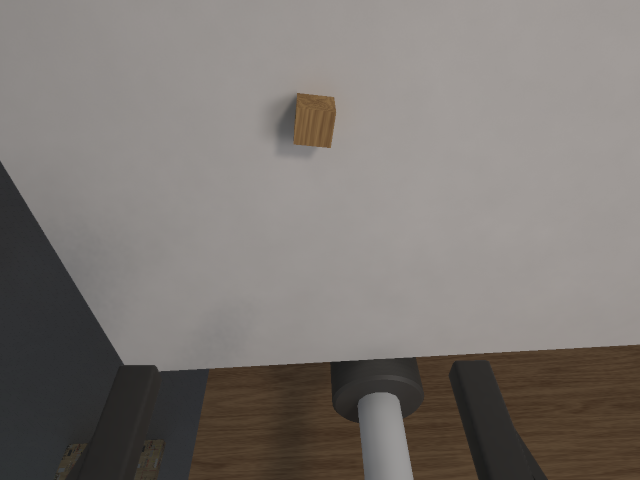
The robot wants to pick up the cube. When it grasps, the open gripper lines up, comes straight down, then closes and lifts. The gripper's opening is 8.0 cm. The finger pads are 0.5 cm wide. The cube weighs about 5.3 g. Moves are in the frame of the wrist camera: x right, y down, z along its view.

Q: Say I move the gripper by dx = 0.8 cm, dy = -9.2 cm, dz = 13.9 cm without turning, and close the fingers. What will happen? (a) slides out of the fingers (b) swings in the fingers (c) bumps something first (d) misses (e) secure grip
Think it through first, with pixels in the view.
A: Open fingertips: (260, 146) and (393, 146)
Their height above the table: 0.2 cm
Way in: clear.
Between the pads: nothing. They close 0.6 cm to the side of it.
Answer: d

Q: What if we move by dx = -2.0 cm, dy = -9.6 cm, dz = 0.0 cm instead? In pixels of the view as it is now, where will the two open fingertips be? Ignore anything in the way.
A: (86, 21) and (378, 25)

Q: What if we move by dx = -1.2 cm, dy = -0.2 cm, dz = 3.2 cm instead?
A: (160, 337) and (388, 334)

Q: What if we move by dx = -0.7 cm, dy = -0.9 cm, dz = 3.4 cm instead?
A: (175, 316) and (400, 314)
